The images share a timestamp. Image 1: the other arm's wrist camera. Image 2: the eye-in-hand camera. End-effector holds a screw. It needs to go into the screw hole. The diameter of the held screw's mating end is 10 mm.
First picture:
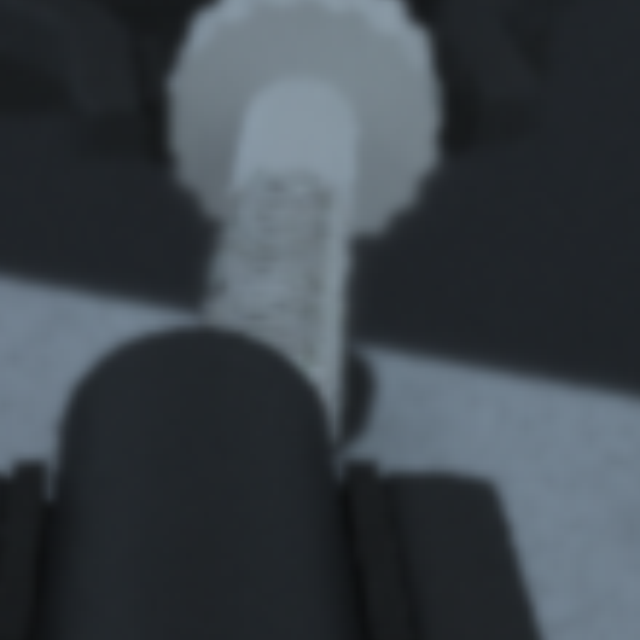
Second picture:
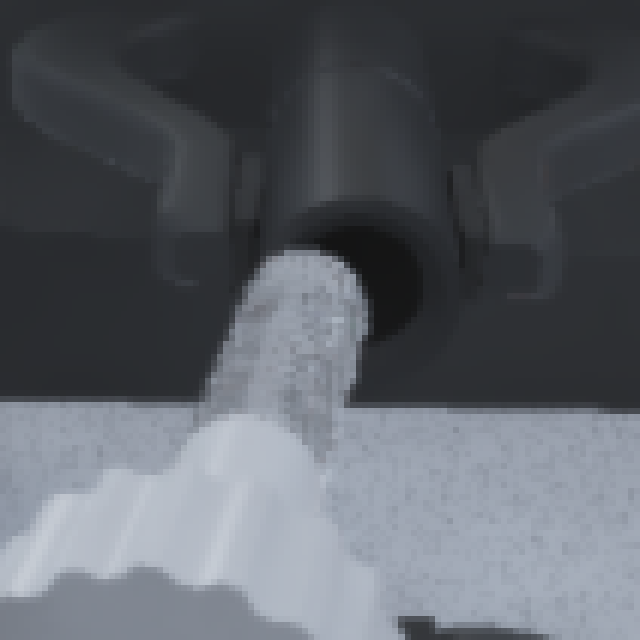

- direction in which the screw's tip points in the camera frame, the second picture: [0.22, -0.38, 0.90]
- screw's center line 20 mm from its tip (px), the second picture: (266, 427)
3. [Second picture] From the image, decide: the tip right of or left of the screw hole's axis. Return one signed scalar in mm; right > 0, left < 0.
-4.1
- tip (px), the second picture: (306, 306)
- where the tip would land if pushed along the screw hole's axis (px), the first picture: (261, 445)
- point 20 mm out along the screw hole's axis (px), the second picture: (362, 414)
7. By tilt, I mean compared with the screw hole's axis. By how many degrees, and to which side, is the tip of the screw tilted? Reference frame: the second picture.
7.2° to the right
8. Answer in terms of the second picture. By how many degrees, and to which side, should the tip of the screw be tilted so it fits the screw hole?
7.2° to the left
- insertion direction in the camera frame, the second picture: [0.09, -0.39, 0.92]
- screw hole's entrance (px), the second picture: (357, 295)
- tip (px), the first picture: (259, 421)
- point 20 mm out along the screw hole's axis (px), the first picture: (190, 286)
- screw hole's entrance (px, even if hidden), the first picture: (194, 445)
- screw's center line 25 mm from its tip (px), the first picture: (285, 240)
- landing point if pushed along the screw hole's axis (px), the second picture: (306, 292)
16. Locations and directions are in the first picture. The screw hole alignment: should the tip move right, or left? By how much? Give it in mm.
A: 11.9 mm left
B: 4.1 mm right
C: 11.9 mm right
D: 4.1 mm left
D
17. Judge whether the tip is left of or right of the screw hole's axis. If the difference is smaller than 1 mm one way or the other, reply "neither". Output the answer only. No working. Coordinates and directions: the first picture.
right
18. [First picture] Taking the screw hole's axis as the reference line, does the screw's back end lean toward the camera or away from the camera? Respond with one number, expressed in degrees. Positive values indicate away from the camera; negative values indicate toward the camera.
0.6
